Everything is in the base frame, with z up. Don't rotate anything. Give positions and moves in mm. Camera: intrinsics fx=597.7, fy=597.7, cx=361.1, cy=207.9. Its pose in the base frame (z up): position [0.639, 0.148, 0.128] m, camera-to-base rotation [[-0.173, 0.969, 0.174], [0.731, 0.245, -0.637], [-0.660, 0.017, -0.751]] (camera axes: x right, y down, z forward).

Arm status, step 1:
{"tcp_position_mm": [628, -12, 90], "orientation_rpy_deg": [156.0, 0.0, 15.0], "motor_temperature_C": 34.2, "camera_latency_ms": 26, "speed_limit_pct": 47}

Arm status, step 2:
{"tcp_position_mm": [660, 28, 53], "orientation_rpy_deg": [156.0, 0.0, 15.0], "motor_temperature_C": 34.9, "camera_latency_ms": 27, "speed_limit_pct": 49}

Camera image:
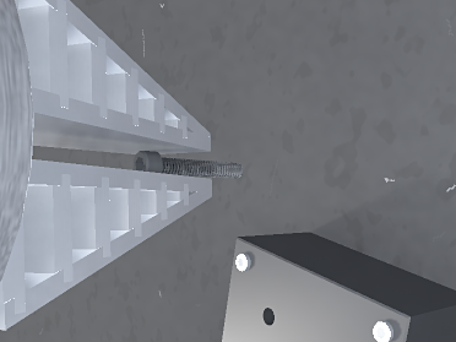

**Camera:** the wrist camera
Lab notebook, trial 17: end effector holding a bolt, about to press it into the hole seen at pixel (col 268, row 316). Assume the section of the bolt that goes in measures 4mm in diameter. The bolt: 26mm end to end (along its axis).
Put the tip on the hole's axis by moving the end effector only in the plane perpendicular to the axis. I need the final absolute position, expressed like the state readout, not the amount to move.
[696, 38, 53]
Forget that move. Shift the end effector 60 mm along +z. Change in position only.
[0, 0, 60]
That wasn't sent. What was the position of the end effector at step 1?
[628, -12, 90]
